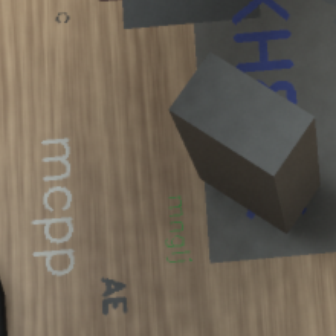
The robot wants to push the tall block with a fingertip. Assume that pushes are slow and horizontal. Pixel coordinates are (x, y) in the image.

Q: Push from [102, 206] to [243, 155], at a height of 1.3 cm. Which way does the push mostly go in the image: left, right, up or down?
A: right

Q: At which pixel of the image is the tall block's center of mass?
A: [251, 150]

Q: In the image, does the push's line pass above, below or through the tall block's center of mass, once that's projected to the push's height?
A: Above it

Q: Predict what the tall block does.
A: It slides, and turns clockwise by about 35° (seen from above).
